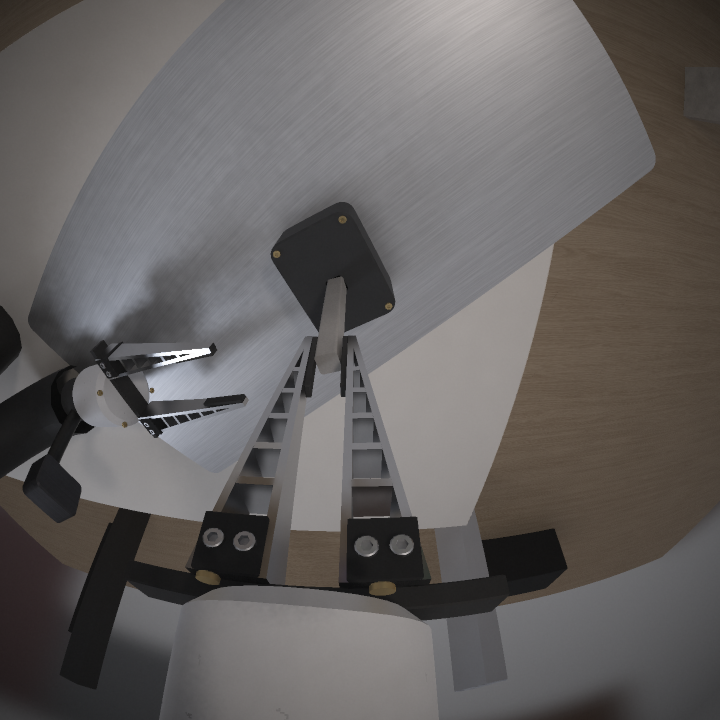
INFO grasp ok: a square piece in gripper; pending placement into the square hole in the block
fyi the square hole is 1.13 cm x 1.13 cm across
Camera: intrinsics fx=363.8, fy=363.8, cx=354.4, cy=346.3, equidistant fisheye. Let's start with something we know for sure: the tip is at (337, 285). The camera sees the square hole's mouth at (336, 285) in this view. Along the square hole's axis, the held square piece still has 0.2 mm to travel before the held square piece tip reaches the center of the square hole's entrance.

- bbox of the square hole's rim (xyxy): [324, 274, 349, 297]
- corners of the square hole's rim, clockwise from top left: (324, 282), (340, 274), (349, 289), (333, 297)
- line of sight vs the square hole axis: 24°
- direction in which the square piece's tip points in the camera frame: [0.00, -0.55, 0.83]
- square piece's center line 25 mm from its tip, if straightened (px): (334, 303)
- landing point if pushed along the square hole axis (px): (337, 285)

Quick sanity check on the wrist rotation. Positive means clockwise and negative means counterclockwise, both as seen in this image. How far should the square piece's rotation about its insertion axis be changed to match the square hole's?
-12°

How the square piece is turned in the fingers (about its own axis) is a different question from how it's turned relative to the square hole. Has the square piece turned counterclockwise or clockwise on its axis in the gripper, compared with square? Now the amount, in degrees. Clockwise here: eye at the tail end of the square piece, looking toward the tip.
14° counterclockwise

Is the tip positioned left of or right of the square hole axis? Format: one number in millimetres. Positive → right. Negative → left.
0
